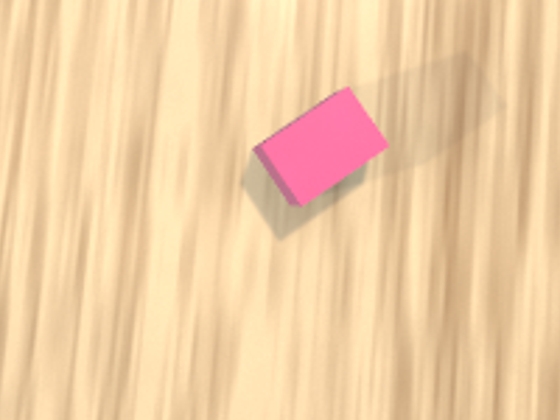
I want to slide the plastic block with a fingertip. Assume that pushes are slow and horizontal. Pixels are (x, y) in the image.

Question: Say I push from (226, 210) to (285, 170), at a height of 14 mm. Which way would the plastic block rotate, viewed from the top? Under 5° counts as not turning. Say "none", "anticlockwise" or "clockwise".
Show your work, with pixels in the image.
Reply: In the image, it goes mostly right.
The center of mass is at (318, 147).
The push's line passes through the center of mass.
Pushing right, through the center of mass, slides it with almost no turn.
Answer: none
